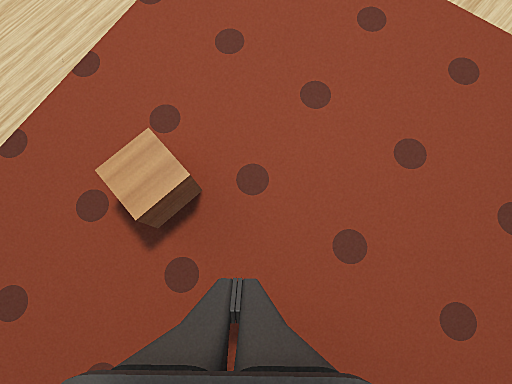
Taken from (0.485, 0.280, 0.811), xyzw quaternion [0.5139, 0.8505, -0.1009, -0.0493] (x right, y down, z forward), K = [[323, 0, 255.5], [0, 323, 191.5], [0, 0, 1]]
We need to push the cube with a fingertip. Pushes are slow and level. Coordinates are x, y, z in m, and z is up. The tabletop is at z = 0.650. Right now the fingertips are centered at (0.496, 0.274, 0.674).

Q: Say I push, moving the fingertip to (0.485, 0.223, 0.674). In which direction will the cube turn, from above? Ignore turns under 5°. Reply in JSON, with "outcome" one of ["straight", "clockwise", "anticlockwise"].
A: {"outcome": "clockwise"}

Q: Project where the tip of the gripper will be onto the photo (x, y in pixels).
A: (146, 203)

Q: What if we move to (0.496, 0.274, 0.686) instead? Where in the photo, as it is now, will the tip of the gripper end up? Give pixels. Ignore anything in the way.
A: (234, 287)
